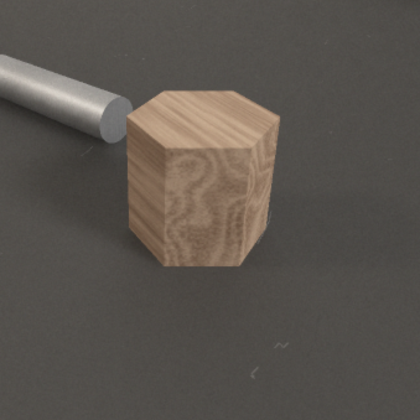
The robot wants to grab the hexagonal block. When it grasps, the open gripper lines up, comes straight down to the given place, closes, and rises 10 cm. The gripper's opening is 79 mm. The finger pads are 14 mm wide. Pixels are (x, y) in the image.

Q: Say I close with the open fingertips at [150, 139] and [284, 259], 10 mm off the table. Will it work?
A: Yes.
